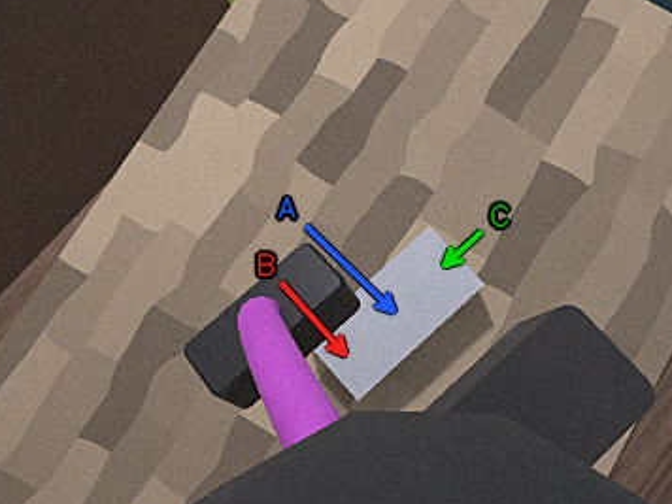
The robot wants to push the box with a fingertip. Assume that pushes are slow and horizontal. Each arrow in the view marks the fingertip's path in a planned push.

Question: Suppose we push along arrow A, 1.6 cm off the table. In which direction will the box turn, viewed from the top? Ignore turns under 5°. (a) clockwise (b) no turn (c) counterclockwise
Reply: b
